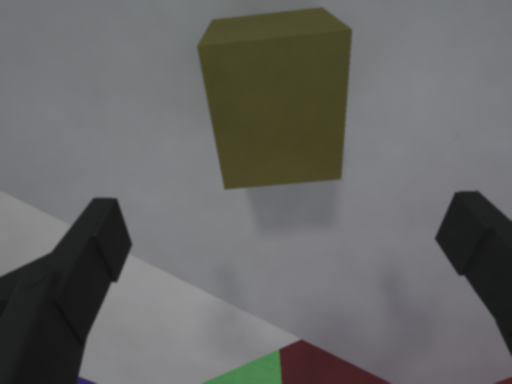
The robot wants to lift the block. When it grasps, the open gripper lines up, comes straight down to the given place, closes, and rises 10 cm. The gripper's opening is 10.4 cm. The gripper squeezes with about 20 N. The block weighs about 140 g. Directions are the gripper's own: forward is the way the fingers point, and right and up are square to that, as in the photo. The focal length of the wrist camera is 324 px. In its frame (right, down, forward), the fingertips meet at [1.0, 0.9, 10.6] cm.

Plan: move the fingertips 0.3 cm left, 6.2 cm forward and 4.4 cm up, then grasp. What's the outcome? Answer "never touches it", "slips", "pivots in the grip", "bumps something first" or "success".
success
